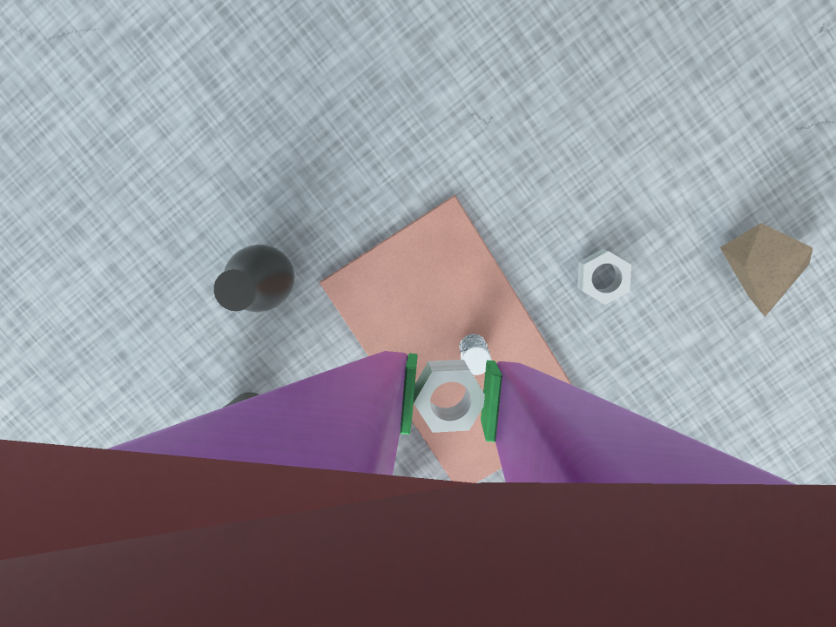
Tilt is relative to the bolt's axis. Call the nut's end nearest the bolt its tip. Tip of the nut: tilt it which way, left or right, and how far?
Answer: 7° to the right

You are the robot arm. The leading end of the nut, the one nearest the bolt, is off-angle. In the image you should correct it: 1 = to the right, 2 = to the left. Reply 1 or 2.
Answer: 1

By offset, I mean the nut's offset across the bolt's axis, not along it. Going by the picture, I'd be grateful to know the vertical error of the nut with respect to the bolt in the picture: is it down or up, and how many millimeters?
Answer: Up, 4.4 mm

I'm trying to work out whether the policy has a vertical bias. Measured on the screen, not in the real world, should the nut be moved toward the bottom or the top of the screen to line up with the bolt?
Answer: Bottom

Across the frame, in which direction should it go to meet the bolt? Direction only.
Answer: right
